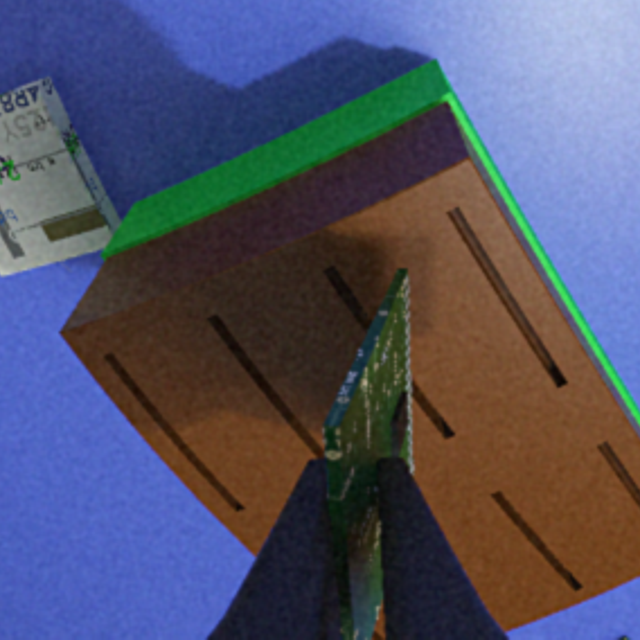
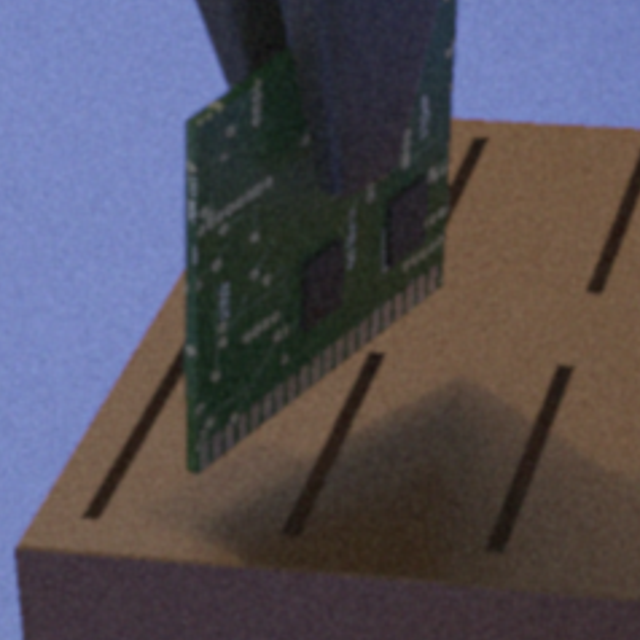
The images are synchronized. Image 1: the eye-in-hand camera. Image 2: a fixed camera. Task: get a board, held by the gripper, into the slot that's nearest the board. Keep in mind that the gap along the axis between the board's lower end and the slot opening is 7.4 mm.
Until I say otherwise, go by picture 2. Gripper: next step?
Swing the board's rear end 3 degrees left and 14 degrees away from the camera, pivoting on its leading end. Twist it 27 degrees counterclockwise, as seen from its rear end. Shift the board 0.16 cm right and 0.08 cm towards the camera. Then push it straight in.

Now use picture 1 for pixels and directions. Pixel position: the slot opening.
(392, 360)

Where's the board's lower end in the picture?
(406, 383)

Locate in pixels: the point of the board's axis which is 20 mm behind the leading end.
(383, 451)

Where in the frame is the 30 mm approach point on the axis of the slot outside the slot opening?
(403, 480)

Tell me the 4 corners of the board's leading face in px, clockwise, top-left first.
(397, 269), (408, 269), (413, 482), (404, 482)

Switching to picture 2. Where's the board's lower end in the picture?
(317, 376)

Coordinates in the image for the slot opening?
(335, 439)

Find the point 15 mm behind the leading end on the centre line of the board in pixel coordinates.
(320, 268)

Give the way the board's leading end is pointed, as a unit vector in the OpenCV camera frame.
[-0.02, 0.76, 0.65]

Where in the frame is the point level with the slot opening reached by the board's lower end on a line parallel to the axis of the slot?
(320, 436)

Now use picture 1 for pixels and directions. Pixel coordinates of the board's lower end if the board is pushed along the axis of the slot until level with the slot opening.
(403, 358)
